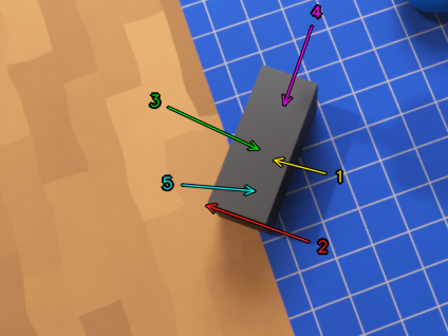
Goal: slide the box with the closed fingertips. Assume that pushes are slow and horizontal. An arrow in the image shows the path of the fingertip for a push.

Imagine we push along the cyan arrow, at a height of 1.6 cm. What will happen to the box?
It slides, and turns counterclockwise by about 30° (seen from above).
